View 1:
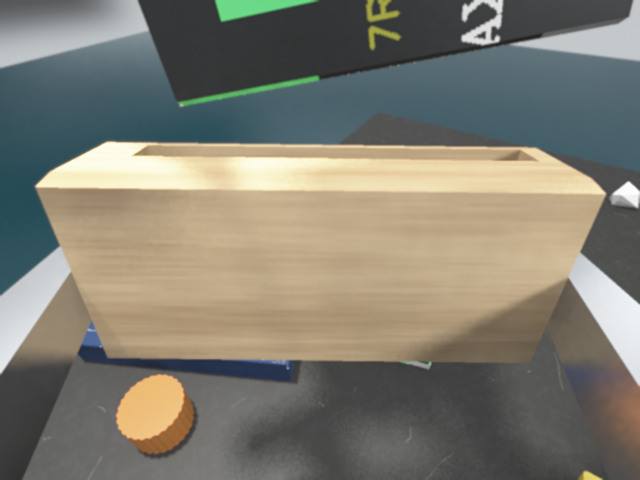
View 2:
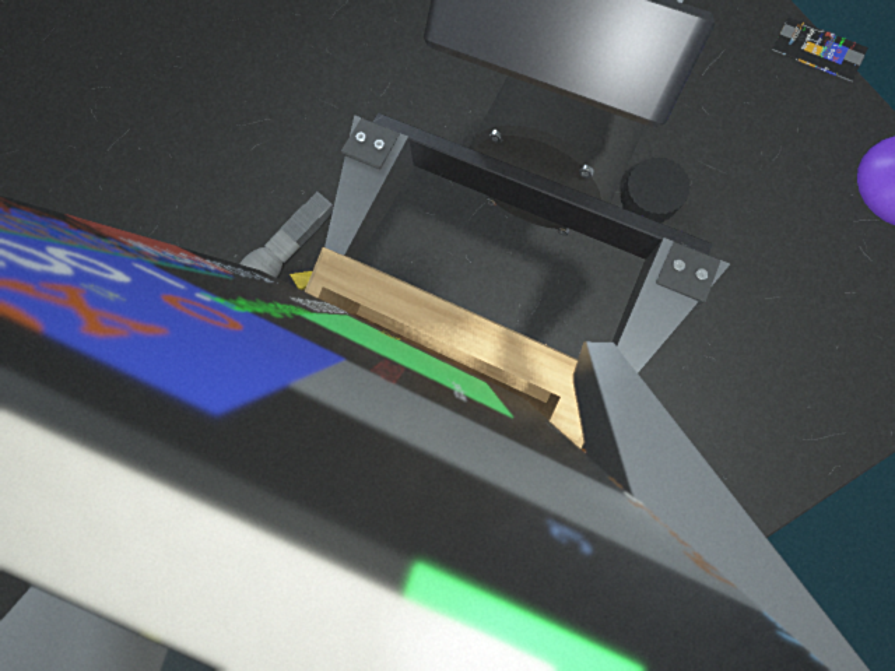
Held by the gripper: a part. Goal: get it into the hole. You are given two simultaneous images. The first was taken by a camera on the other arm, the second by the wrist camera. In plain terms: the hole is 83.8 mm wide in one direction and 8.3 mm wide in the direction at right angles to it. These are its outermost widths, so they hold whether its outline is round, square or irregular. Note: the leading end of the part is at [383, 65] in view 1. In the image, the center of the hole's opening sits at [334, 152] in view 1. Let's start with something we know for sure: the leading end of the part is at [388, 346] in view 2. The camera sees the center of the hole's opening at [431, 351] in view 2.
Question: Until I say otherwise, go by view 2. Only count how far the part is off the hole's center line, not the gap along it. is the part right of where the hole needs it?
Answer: no
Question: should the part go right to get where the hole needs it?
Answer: yes
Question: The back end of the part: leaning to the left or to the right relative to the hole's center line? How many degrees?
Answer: right, 11 degrees
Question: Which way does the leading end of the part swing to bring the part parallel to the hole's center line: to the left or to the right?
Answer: right
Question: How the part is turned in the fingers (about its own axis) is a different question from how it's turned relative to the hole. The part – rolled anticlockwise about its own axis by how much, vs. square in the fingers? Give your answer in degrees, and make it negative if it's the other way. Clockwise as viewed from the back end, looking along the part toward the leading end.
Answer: -25
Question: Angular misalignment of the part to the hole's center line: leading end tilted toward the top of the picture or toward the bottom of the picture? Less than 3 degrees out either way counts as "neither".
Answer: neither
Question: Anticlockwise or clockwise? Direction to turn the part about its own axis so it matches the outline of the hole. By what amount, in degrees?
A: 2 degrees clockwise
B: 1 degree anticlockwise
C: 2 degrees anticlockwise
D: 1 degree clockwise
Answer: C
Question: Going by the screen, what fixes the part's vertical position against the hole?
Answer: Bring it lower
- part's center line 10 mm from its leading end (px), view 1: [378, 5]
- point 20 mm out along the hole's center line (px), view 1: [337, 46]
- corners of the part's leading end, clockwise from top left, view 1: [182, 105], [191, 99], [601, 21], [621, 23]
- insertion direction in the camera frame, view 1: [-0.01, 0.86, 0.51]
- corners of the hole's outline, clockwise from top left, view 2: [322, 286], [561, 396], [549, 421], [312, 309]
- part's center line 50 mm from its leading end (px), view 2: [362, 360]
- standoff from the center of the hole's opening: 16.8 mm
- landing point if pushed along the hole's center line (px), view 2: [403, 344]
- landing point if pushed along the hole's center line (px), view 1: [375, 150]
